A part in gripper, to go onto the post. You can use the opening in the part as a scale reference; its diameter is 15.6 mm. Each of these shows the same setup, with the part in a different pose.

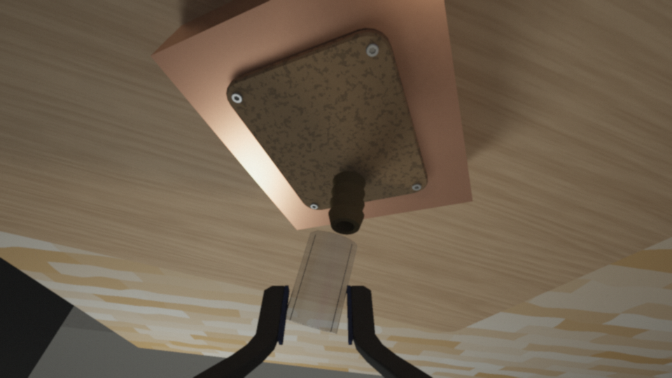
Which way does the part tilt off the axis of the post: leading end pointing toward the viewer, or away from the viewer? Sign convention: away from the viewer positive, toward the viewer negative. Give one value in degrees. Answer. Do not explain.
-16

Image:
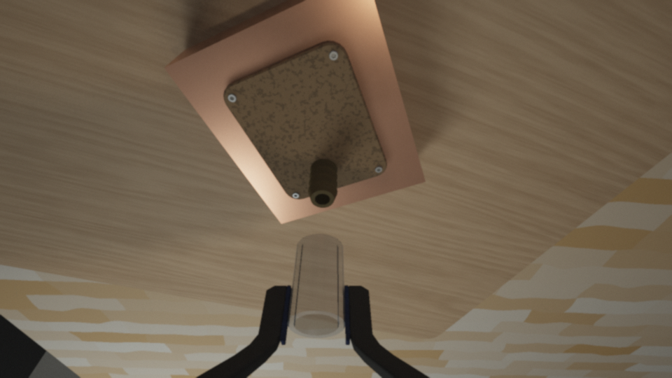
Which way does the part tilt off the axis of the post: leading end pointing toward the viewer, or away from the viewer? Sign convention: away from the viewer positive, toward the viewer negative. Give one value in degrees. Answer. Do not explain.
0

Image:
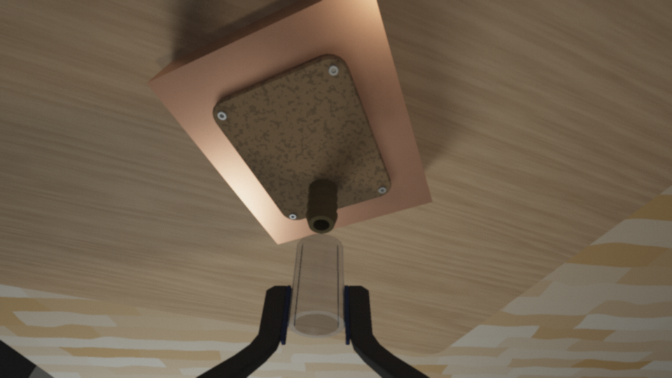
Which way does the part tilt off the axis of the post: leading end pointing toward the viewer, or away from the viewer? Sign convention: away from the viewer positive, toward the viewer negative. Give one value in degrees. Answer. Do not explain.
0

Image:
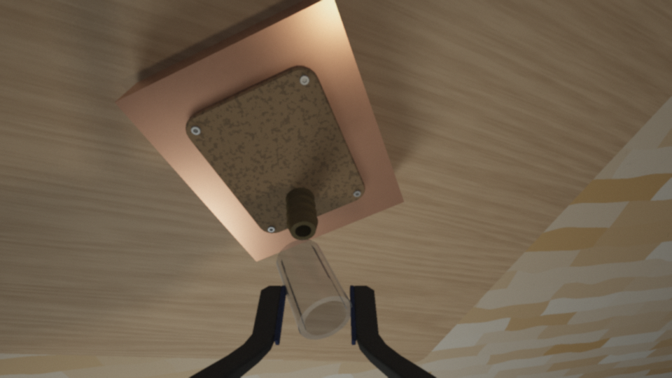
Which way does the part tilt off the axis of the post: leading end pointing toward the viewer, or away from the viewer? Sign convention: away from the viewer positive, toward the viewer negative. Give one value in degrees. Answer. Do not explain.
7

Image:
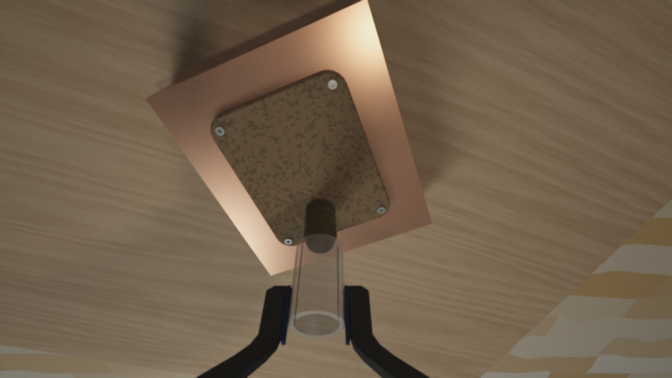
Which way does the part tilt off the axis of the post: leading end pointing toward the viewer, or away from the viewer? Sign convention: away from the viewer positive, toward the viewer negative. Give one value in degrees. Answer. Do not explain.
-10

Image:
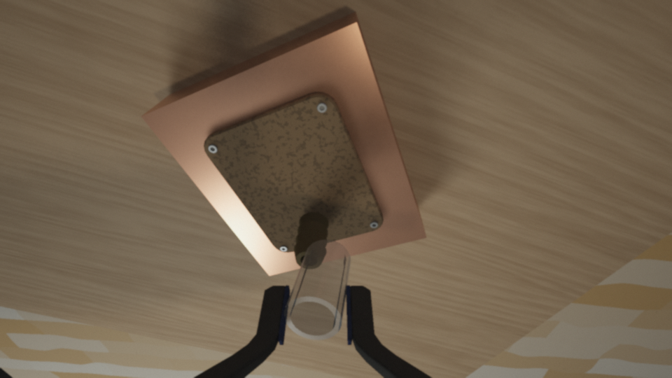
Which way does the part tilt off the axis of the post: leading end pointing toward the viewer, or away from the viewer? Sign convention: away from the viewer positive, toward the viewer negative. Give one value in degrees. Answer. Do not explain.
11

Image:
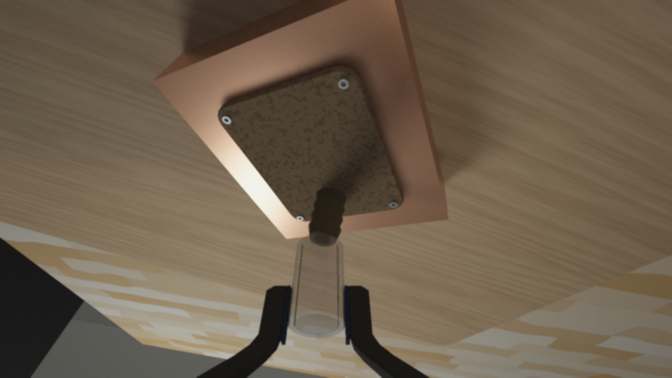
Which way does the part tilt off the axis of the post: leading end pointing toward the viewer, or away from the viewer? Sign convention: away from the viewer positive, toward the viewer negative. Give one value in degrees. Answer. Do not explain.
8

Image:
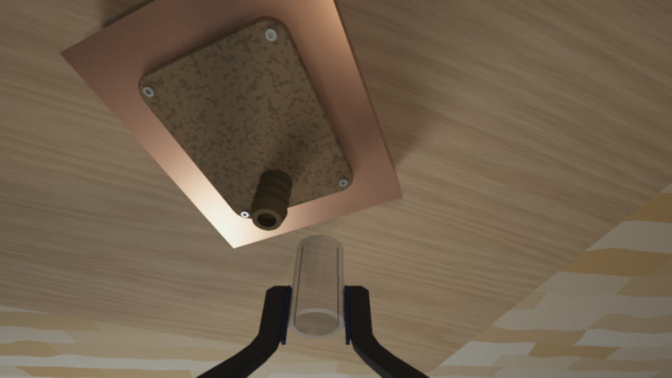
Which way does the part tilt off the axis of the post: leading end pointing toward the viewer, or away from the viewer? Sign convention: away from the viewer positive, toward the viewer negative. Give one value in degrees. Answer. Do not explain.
0
